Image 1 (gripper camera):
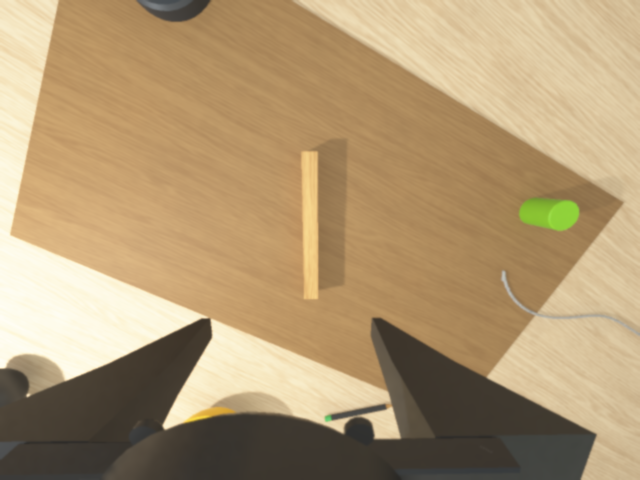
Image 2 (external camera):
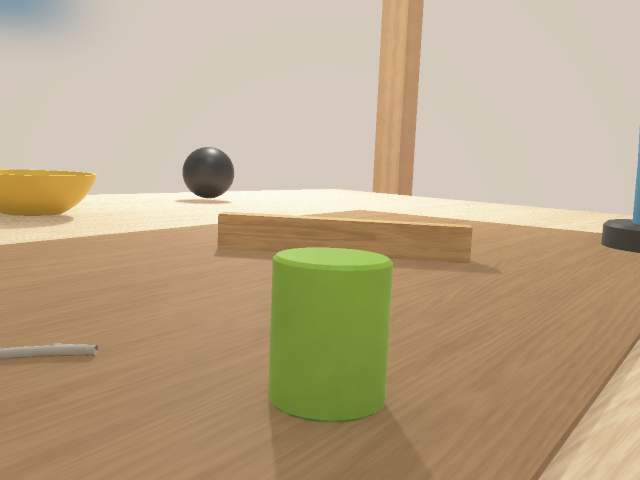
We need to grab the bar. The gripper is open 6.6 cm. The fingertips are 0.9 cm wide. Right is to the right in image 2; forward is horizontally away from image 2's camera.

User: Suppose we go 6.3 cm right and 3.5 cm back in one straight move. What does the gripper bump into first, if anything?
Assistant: Nothing
